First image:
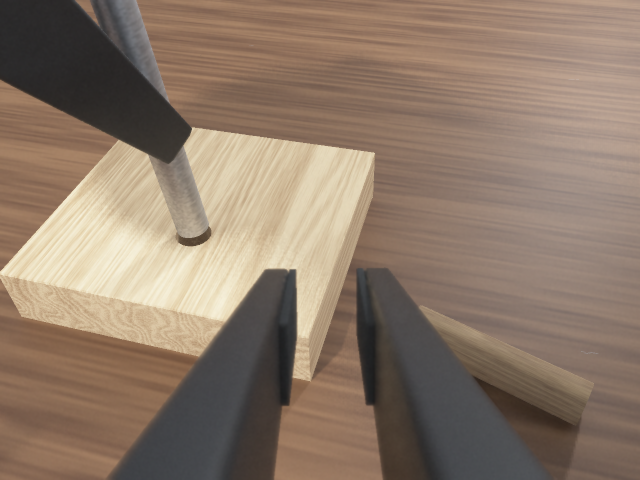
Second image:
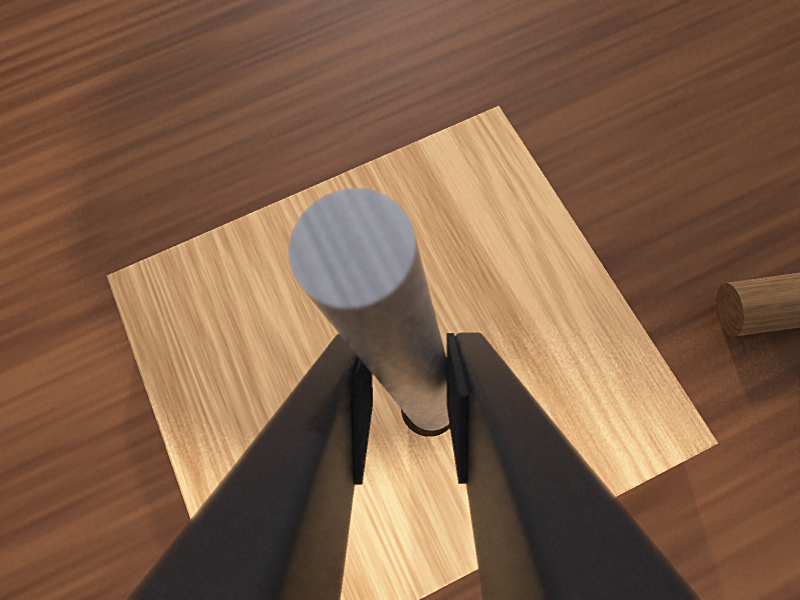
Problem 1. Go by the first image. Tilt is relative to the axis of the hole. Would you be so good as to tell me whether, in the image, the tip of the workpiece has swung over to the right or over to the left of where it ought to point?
It has swung 5° over to the right.

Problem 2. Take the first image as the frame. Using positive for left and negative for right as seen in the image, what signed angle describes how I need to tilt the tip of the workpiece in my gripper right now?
5°

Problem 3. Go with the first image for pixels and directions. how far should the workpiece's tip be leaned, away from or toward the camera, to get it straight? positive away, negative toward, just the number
+2°
